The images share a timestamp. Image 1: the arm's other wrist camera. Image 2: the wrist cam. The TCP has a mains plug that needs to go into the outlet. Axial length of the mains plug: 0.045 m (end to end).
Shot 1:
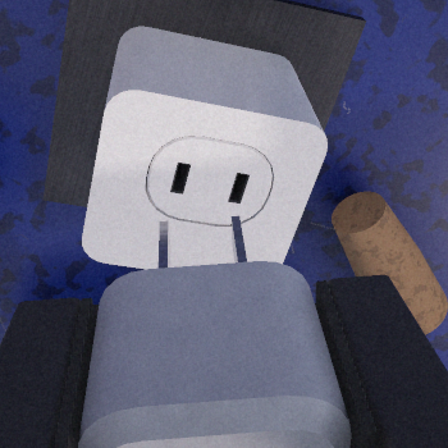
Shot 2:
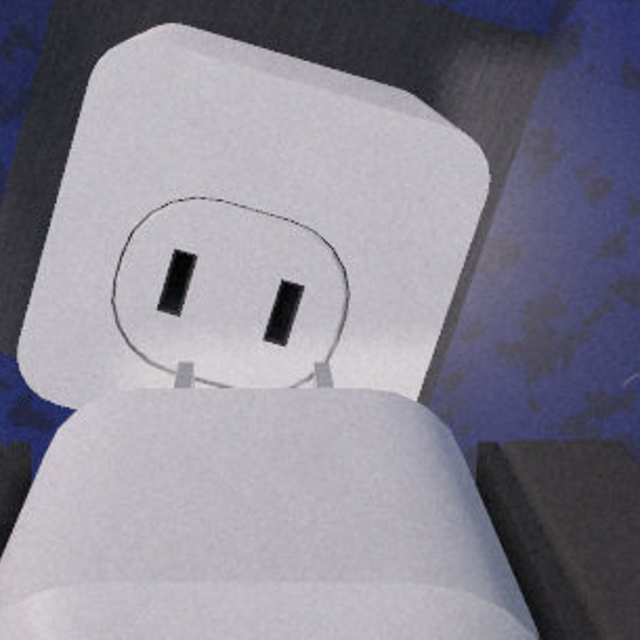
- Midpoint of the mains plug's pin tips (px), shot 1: x=200, y=231
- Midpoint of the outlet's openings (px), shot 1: x=209, y=183
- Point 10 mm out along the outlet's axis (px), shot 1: x=212, y=211
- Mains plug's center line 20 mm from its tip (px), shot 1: x=206, y=313
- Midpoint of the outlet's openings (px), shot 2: x=230, y=298
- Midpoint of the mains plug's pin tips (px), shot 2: x=253, y=391
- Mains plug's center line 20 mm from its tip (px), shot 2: x=253, y=509
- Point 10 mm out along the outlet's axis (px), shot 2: x=227, y=329
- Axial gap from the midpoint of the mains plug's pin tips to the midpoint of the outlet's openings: 19 mm
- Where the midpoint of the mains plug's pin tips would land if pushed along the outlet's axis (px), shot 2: x=254, y=320
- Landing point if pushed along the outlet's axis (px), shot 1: x=196, y=173

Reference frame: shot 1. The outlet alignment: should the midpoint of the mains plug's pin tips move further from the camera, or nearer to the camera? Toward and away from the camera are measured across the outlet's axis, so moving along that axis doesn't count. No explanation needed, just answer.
Further

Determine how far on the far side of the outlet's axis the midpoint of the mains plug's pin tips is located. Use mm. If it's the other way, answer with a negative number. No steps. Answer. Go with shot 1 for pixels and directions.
-3

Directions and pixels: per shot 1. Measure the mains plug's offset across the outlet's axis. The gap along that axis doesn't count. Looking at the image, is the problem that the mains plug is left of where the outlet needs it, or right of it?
It's left of it.

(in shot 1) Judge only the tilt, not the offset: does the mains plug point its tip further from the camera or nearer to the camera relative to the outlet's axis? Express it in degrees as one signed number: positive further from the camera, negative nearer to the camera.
1

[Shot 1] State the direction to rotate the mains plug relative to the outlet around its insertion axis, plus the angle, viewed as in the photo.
clockwise, 17°

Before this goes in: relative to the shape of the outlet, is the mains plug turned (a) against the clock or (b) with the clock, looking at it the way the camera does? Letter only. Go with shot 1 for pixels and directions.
a
